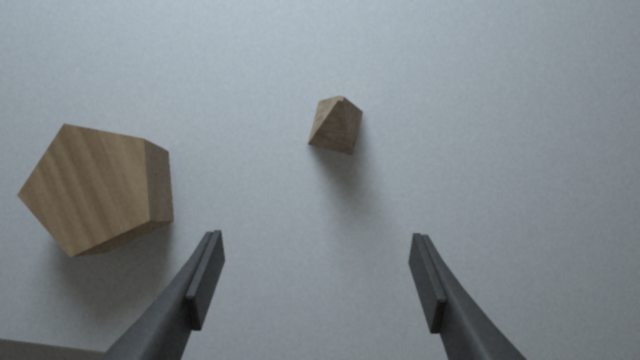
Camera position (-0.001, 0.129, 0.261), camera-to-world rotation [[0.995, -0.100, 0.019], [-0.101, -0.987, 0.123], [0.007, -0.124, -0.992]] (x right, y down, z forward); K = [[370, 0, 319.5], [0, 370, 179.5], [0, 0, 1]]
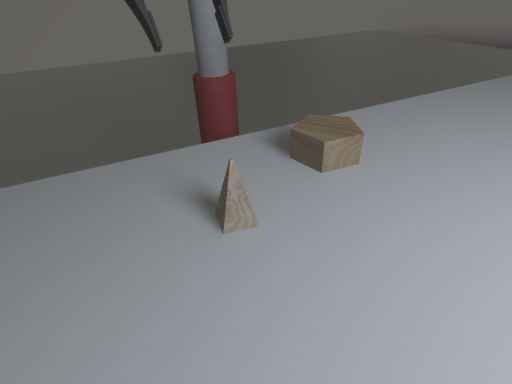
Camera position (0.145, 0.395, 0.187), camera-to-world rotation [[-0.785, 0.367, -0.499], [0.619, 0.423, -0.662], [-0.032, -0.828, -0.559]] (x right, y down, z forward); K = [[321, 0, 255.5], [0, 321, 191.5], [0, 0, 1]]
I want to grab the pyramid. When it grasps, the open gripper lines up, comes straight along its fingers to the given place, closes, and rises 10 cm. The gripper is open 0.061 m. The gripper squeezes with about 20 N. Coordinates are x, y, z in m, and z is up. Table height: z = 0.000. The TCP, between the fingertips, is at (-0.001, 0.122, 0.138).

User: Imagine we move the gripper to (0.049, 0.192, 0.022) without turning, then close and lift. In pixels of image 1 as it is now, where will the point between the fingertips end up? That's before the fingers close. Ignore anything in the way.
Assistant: (382, 124)

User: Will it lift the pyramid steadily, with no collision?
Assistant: No.

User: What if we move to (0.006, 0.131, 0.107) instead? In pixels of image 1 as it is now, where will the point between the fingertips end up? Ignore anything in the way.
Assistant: (334, 219)

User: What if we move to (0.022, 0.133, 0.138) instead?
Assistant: (383, 207)
